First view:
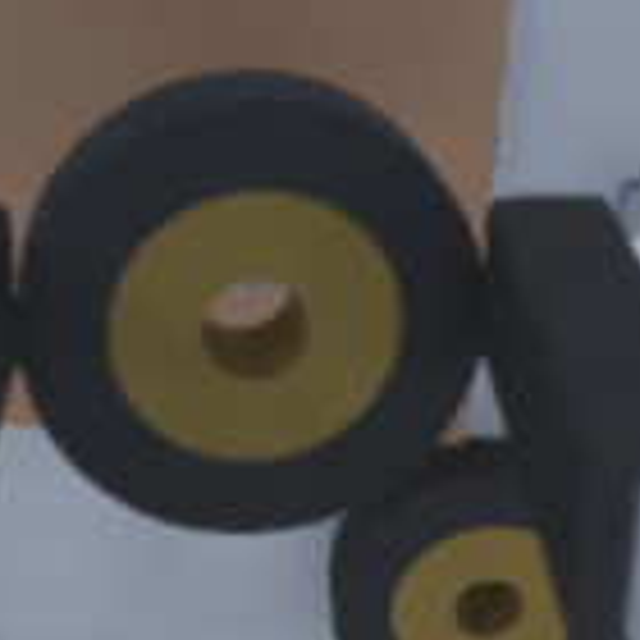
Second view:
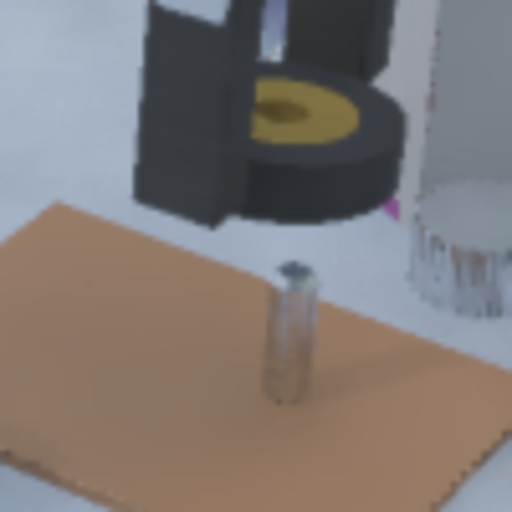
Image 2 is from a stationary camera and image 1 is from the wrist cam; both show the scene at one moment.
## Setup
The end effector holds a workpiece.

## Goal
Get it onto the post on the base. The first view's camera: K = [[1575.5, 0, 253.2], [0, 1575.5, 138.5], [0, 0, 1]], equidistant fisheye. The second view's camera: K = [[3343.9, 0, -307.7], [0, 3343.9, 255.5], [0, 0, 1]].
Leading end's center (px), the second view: x=274, y=171
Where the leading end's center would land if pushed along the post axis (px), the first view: x=241, y=214
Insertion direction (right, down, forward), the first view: [-0.01, -0.30, 0.95]
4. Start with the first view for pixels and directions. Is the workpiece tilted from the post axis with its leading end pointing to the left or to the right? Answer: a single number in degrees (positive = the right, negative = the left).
-6
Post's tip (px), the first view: x=243, y=260
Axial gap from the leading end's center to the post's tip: 16.5 mm
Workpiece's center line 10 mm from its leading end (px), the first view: x=255, y=329
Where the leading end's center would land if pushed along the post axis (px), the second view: x=267, y=262
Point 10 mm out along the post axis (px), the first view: x=243, y=301
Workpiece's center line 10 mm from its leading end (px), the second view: x=281, y=112
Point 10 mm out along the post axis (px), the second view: x=299, y=216
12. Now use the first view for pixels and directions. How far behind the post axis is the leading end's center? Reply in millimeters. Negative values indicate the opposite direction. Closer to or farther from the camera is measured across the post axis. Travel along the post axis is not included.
-4.7
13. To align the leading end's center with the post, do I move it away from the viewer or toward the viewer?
Away
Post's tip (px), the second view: x=295, y=271
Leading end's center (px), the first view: x=241, y=281
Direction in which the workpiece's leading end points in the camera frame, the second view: [-0.03, 0.89, 0.46]
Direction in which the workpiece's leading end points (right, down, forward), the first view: [-0.12, -0.30, 0.95]
